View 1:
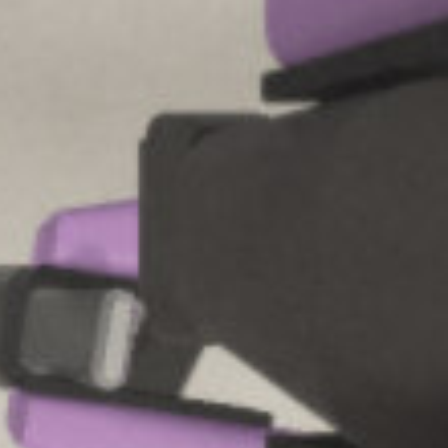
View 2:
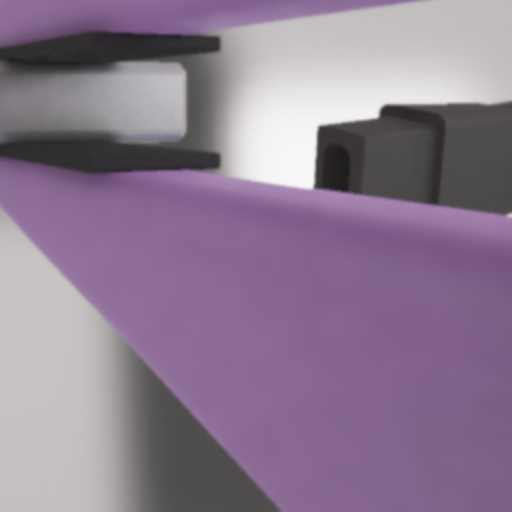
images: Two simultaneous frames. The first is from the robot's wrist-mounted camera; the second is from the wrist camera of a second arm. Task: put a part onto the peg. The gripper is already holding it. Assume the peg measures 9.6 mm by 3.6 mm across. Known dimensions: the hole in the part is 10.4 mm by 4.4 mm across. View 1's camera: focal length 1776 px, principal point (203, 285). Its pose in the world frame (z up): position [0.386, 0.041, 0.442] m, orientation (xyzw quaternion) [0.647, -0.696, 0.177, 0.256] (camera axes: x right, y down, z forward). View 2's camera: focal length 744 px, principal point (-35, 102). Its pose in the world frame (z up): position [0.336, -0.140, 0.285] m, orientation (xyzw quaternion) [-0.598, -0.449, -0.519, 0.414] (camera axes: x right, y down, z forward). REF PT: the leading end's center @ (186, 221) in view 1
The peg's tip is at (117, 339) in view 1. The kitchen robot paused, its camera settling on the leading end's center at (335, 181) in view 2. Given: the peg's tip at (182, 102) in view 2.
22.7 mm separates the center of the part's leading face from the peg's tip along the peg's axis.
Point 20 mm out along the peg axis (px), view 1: (178, 347)
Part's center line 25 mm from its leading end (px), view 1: (243, 233)
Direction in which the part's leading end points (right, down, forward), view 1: [-0.17, -0.07, 0.98]
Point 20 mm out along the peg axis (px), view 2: (326, 102)
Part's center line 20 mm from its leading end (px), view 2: (446, 164)
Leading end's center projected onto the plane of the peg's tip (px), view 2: (175, 185)
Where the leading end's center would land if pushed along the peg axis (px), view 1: (115, 229)
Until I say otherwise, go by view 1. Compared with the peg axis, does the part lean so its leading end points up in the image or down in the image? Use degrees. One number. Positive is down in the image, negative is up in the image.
-3.8
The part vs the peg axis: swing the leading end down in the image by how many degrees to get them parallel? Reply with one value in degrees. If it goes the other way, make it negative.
3.8
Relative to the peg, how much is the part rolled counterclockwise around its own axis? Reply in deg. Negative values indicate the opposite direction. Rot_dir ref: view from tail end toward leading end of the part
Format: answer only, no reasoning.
10.1
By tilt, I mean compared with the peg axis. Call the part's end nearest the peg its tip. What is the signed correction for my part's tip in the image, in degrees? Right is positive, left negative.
-7.9°
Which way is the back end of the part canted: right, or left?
It's canted left.
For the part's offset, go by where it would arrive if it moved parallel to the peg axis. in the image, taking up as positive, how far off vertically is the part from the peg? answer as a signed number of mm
+10.5 mm
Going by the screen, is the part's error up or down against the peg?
The error is up on the screen.
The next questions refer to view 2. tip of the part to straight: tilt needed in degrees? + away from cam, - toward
+6.8°
